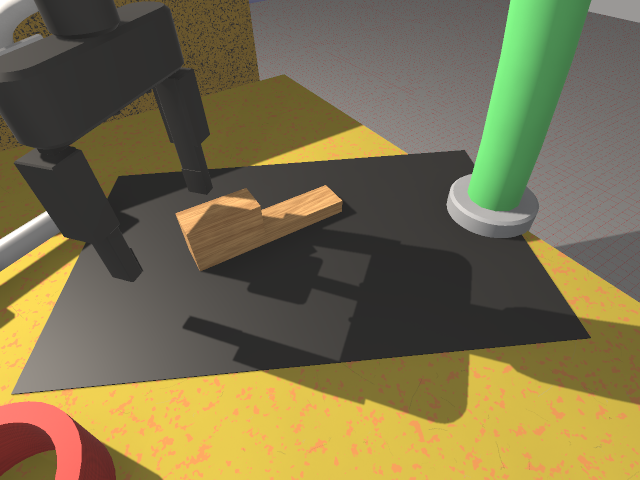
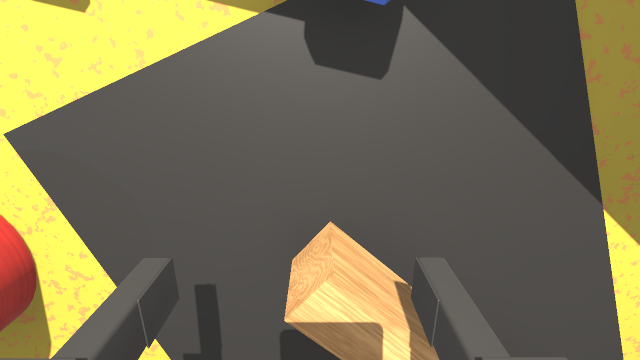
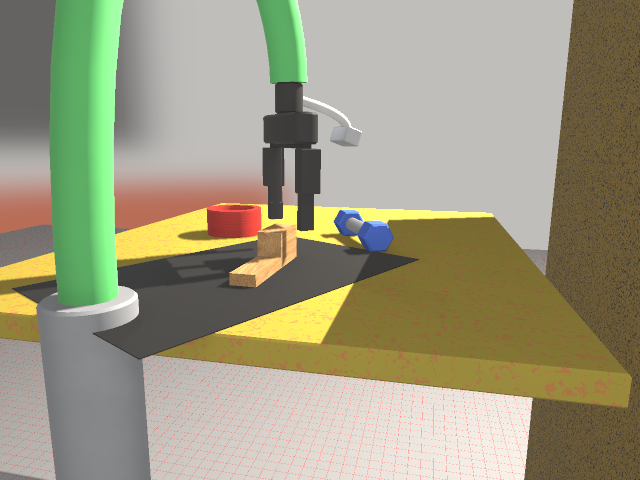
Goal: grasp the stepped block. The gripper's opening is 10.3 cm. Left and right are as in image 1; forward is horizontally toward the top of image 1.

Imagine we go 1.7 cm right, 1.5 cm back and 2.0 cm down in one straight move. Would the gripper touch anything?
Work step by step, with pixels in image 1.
Path of the gripper's tip: [168, 227] to [189, 254]
Height above the table: 4.8 cm to 2.8 cm
After 1.8 cm, a finger hits the stepped block at [215, 199].
Answer: Yes
